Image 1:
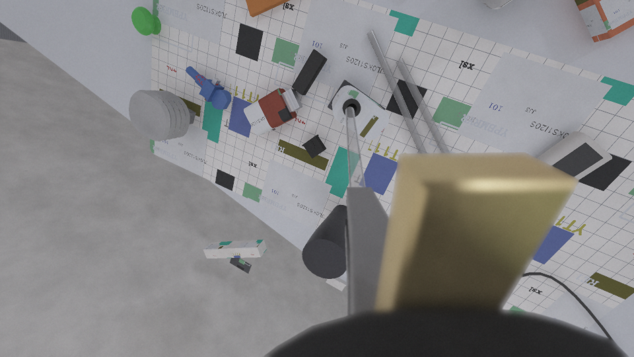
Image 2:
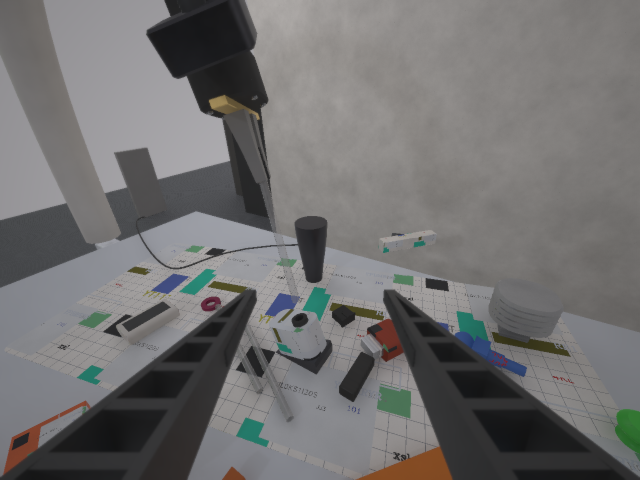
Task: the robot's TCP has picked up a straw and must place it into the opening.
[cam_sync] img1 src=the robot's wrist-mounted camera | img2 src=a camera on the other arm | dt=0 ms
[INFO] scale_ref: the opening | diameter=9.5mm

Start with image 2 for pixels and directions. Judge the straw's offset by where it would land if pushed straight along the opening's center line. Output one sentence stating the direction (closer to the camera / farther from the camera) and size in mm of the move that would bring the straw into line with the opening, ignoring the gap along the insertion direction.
Move it 4 mm farther from the camera.
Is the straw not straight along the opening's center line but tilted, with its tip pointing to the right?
No
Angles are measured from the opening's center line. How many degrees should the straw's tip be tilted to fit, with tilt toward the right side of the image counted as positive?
5°
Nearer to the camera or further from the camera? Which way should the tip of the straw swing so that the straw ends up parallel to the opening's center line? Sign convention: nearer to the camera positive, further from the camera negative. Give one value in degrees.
-5
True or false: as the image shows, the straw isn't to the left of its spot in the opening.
True
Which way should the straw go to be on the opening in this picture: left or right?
left
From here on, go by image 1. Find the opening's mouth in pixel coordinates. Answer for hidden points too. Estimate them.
[351, 108]
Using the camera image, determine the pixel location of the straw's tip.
[349, 111]
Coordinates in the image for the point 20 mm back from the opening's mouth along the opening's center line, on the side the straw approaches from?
[354, 114]
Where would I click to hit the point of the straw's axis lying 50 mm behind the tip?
[352, 136]
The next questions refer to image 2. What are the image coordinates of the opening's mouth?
[299, 318]
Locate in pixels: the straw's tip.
[296, 301]
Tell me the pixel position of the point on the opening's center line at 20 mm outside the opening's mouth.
[292, 301]
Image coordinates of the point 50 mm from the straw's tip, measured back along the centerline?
[283, 253]
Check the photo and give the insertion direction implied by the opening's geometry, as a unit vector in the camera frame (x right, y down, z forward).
[0.29, 0.91, 0.31]
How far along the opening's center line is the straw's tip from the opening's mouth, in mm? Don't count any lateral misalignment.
20 mm
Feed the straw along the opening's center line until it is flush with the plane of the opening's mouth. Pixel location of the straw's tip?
[302, 318]
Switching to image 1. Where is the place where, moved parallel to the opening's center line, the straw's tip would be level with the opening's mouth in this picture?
[347, 106]
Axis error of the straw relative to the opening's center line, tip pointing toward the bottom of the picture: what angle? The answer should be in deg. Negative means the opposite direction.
-6
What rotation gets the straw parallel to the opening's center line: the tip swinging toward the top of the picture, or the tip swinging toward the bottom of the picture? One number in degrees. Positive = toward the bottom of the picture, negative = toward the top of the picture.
6
